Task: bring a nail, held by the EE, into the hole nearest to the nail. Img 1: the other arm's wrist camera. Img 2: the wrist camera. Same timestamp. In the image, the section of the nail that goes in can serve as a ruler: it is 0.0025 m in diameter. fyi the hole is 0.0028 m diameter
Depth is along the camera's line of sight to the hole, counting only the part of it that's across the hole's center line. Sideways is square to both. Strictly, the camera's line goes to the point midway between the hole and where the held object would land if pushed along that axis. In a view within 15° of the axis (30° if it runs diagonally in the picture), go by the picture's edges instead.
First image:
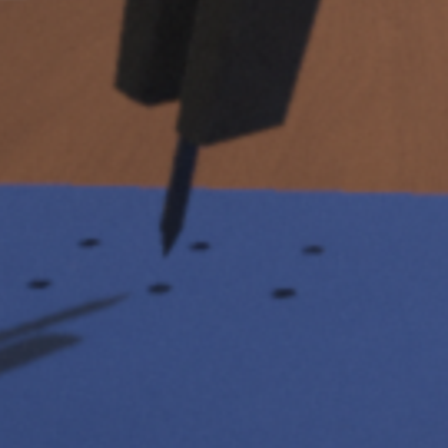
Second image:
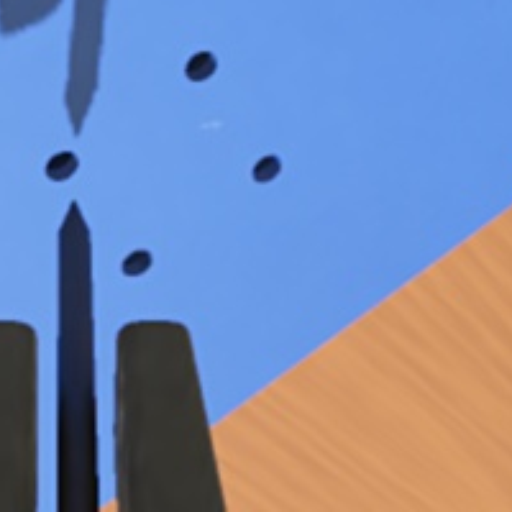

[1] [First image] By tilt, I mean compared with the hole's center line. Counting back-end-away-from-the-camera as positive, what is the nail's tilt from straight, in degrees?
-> -15 degrees
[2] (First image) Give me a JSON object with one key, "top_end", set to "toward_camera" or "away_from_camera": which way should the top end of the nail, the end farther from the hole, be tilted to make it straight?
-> {"top_end": "away_from_camera"}
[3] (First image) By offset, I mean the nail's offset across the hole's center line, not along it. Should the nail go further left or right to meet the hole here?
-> left
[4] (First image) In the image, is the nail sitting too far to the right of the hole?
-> Yes
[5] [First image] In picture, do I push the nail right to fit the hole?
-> No
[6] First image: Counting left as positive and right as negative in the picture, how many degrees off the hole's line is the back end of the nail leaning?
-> -12°
